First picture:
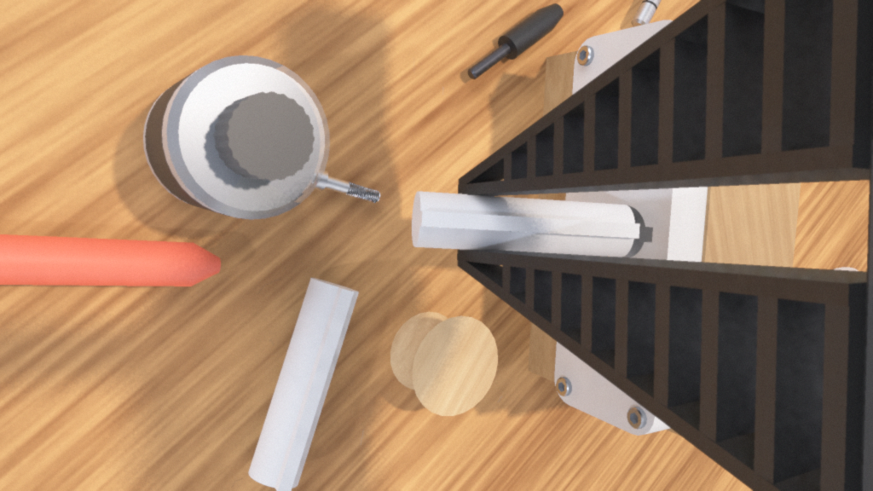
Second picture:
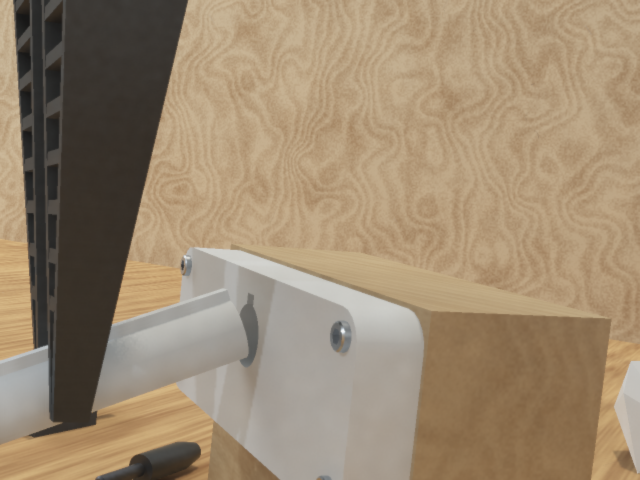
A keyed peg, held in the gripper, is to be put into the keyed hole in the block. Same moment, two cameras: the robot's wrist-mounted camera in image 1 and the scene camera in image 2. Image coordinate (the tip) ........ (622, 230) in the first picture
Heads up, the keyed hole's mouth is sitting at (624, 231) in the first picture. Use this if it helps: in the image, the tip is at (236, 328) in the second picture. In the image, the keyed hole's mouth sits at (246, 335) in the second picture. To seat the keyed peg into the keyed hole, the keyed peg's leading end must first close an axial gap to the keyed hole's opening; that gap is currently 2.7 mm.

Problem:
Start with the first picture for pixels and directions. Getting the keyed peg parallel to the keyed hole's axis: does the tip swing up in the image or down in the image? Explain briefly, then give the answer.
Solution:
Tip at (622, 230)
50 mm back along its center line: (448, 220)
If it were straight, that would be at (475, 230)
The difference has a component of 10.5 px up in the image
At about 3.95 px/mm, that's 10.5 / 3.95 = 2.7 mm
Its rear end leans asin(2.7 / 50) = 3° that way, so its tip points down in the image
So: Up

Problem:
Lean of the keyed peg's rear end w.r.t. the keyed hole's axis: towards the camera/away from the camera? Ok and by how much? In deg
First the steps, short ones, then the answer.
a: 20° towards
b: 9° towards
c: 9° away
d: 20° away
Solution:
If it were straight, the keyed peg would be seen about 43° from end-on
It's seen about 63° from end-on
Its rear end leans 63 - 43 = 20° away from the camera, so its tip points towards the camera
So: d

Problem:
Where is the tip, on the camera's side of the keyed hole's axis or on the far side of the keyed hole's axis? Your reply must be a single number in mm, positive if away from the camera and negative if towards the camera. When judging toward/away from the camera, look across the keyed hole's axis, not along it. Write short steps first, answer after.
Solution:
The first picture: tip at (622, 230), keyed hole at (624, 231)
The second picture: tip at (236, 328), keyed hole at (246, 335)
Let g be the gap along the axis, d the offset away from the first picture's camera, and s the offset downward in the first picture
s ≈ -0.3 mm
In the first picture it looks 0.7 mm out along the axis: 0.68 g + 0.74 d = 0.7
In the second picture it looks -1.6 mm across the axis (down is positive): 1.0 d + 0.1 s = -1.6
Solving: g = 2.7 mm, d = -1.6 mm
So: -1.6

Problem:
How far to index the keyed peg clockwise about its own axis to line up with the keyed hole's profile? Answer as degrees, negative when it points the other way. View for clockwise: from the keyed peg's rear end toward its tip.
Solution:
4
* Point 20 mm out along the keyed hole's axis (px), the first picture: (572, 231)
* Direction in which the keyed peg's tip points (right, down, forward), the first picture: [0.98, 0.05, 0.19]
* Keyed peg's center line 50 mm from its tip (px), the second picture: (23, 400)
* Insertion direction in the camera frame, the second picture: [0.91, 0.07, 0.42]
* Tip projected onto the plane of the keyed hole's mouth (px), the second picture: (246, 328)
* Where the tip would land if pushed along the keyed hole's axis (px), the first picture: (629, 230)

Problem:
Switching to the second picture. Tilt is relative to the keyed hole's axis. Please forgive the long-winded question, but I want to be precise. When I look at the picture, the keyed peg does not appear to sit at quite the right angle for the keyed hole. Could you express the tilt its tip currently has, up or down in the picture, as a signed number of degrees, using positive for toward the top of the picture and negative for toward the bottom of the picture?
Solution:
+20°

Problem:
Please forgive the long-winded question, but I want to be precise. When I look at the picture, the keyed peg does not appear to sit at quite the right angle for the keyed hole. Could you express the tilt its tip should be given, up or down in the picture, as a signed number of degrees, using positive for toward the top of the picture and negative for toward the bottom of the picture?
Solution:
-20°
